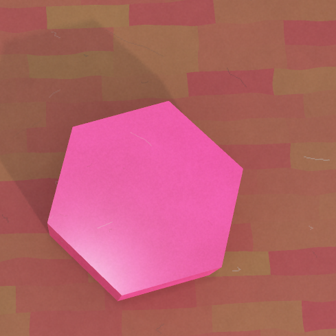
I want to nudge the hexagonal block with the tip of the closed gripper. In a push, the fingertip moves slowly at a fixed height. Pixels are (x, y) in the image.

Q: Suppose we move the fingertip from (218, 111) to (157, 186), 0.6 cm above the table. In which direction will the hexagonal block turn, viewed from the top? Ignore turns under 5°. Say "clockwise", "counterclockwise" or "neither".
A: neither
